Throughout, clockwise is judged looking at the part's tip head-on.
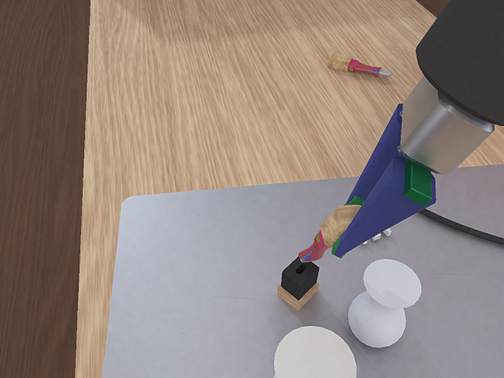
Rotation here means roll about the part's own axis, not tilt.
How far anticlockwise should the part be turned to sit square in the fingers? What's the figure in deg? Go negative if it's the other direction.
33
